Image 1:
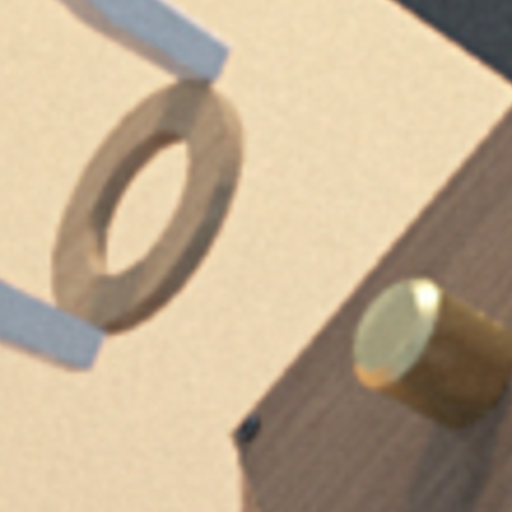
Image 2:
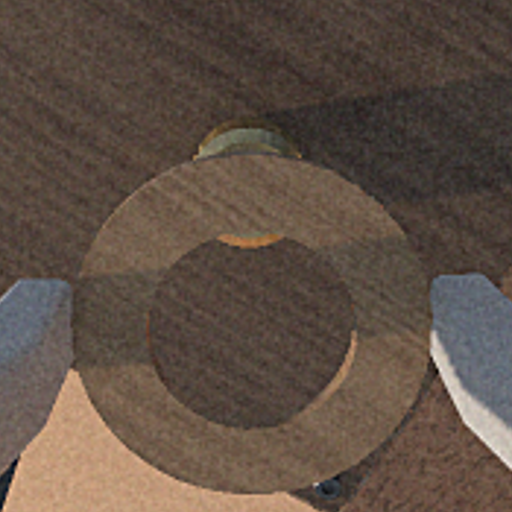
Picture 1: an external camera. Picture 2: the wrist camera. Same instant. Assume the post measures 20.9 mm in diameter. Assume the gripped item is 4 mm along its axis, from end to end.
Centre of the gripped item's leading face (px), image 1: [156, 213]
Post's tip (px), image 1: [386, 327]
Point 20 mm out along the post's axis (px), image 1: [298, 277]
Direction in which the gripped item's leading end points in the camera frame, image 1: [0.65, 0.39, 0.65]
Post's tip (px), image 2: [248, 190]
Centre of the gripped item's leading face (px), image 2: [251, 323]
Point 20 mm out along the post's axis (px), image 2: [248, 212]
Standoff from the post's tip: 43.7 mm
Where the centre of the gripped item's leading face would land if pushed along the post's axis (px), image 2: [250, 249]
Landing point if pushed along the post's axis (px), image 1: [354, 325]
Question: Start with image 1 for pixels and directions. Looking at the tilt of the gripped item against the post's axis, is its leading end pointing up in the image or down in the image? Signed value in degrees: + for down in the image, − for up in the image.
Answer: -0.6
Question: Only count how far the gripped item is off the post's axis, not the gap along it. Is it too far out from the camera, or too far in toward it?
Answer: Too far out from the camera, 10.0 mm.
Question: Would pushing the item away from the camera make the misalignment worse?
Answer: Yes
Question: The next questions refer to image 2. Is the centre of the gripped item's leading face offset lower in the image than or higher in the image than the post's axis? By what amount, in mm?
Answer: 10.3 mm lower
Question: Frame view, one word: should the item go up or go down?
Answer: up
